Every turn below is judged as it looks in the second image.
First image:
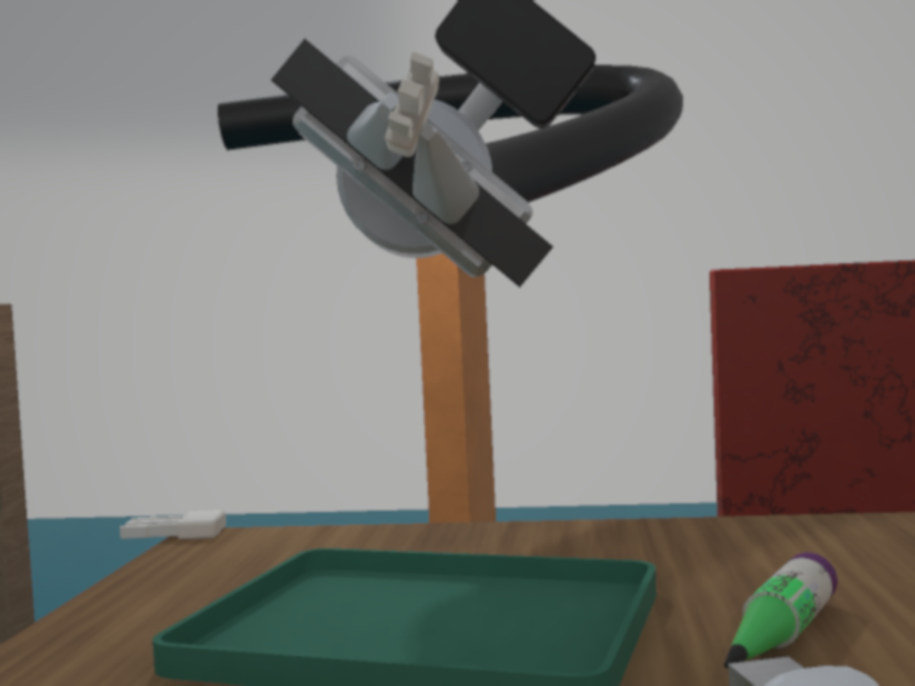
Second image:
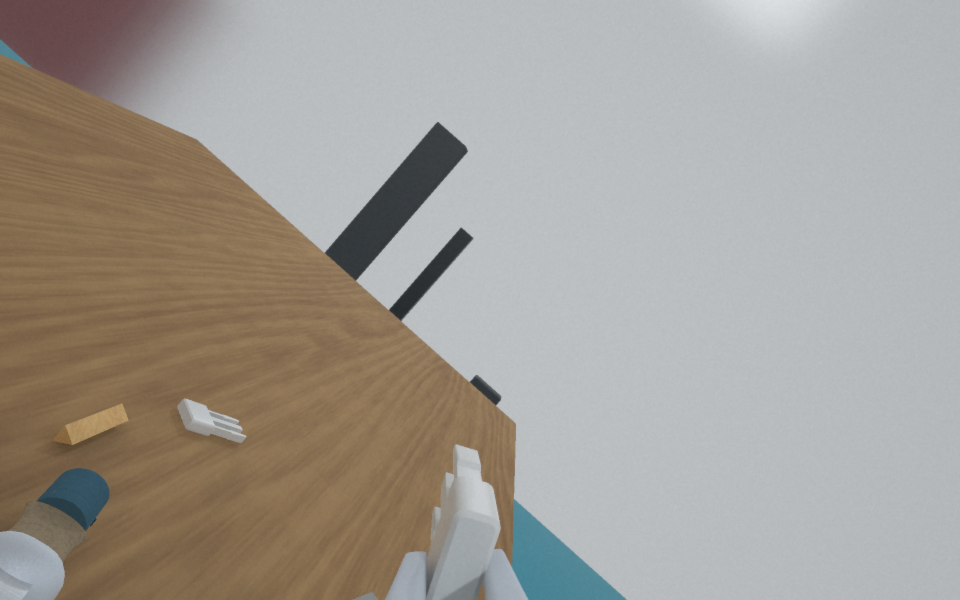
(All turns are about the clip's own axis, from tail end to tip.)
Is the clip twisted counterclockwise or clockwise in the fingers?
Clockwise
